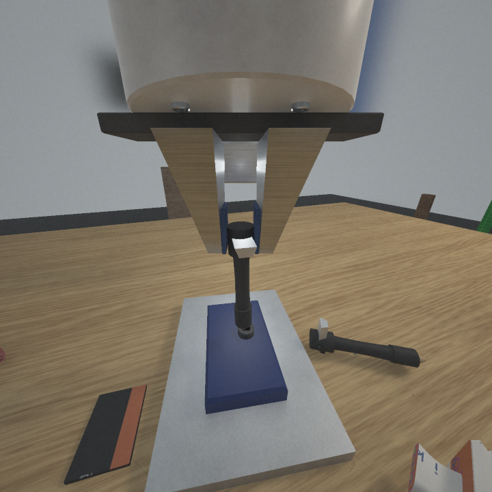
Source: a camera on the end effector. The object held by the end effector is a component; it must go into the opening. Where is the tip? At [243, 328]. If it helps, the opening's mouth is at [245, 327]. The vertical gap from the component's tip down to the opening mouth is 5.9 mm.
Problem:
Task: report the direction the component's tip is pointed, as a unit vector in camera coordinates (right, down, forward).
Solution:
[0.03, 0.91, 0.41]

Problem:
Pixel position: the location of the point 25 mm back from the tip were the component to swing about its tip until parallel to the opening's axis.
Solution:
[243, 294]

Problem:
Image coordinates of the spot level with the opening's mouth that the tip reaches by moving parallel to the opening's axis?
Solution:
[243, 335]

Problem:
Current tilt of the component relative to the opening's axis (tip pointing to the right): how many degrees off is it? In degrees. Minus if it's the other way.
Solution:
1

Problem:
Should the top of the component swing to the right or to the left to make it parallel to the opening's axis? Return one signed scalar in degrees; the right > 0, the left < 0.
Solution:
1

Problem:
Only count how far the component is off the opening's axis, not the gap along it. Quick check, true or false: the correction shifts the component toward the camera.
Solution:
False

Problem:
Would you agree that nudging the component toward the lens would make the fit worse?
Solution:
Yes

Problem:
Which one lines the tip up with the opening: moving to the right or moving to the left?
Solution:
right

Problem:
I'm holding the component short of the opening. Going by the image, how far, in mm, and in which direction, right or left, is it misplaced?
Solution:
1 mm, left

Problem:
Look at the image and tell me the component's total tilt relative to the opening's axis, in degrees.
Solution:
2 degrees
